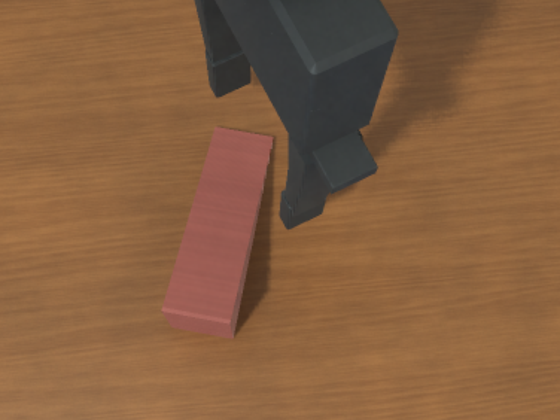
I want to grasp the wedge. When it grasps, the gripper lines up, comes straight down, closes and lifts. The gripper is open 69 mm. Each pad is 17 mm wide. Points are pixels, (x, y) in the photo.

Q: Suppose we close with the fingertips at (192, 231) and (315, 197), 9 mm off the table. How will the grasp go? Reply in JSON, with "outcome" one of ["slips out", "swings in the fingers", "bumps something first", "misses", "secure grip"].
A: {"outcome": "bumps something first"}
